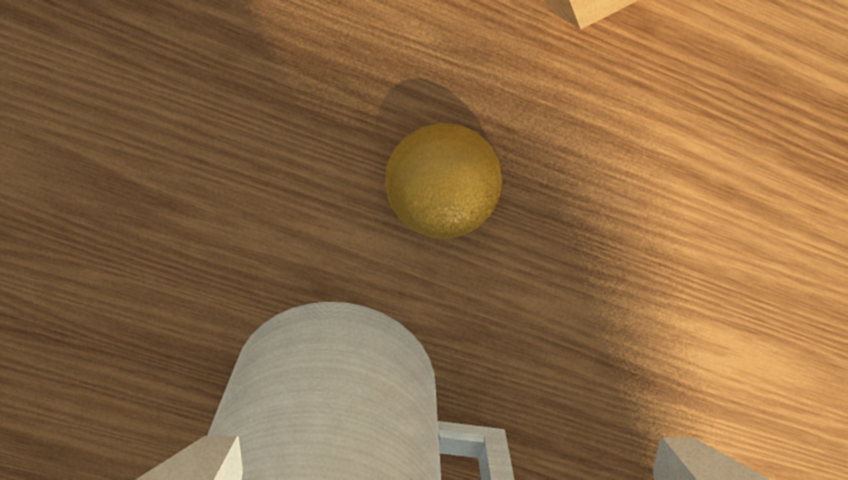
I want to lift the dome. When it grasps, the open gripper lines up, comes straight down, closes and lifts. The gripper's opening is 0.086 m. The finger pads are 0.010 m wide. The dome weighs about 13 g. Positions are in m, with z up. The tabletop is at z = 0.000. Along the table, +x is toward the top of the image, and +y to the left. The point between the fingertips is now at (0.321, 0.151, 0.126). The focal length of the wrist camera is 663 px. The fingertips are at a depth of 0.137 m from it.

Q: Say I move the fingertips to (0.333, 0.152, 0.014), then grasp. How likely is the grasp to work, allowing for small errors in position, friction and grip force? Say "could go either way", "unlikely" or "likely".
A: could go either way
